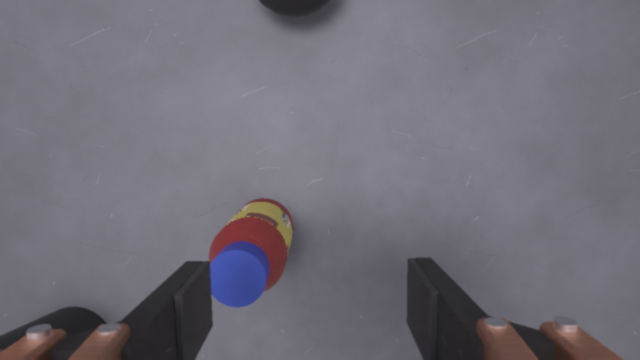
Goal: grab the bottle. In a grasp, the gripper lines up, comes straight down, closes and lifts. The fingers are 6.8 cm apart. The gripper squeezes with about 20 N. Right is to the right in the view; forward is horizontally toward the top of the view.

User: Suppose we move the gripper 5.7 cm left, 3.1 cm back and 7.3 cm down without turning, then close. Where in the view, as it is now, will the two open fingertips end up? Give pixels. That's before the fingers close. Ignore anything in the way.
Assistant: [137, 296] and [267, 294]

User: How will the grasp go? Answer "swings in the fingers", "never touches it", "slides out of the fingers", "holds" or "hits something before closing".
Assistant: hits something before closing

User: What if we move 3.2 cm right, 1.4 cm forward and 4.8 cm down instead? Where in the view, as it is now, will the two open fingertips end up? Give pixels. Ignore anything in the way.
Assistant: [307, 223] and [458, 220]

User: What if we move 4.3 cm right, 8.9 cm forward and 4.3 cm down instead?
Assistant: [332, 52] and [493, 50]

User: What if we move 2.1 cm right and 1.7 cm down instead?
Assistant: [276, 277] and [452, 274]

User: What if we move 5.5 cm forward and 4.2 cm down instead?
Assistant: [231, 131] and [390, 129]
